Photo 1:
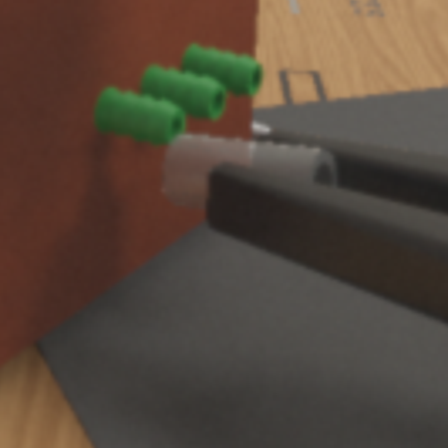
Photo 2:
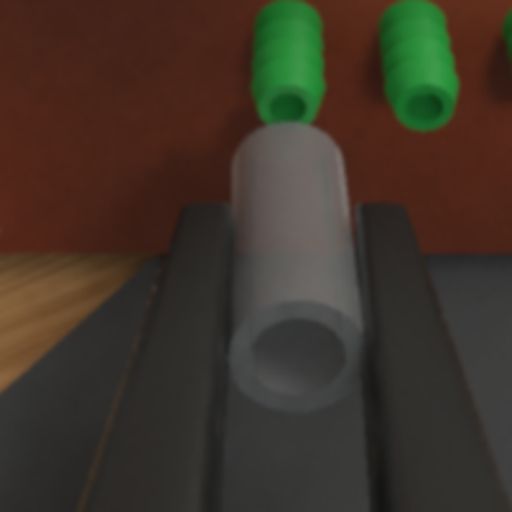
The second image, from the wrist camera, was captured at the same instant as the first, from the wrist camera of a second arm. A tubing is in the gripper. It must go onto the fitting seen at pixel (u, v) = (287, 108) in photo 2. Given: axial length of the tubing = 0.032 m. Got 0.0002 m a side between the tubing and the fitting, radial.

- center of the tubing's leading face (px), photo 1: (178, 169)
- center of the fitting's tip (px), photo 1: (176, 127)
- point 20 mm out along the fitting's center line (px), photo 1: (261, 148)
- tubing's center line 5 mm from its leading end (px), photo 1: (199, 172)
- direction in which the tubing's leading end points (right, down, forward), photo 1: [-0.86, -0.09, 0.50]
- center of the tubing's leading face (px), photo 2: (287, 168)
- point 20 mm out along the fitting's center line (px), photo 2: (287, 224)
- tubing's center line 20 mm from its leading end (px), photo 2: (293, 274)
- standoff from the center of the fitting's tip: 1 mm
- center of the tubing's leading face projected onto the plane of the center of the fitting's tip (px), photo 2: (287, 163)
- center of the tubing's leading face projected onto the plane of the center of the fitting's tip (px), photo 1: (174, 168)
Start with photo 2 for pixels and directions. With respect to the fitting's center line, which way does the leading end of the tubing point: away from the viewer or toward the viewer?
away
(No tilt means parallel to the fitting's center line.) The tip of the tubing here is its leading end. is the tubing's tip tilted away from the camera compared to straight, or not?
yes
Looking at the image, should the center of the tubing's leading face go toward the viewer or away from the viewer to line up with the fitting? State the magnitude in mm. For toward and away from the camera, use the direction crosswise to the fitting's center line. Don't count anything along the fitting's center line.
9 mm toward
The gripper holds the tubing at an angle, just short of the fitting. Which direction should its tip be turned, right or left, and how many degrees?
Right, 1.9 degrees
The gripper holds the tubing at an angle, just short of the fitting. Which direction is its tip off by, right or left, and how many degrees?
Left, 1.9 degrees
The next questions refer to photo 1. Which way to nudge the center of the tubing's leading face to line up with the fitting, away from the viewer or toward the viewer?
toward
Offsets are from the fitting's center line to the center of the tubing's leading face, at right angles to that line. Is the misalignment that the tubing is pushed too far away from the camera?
Yes
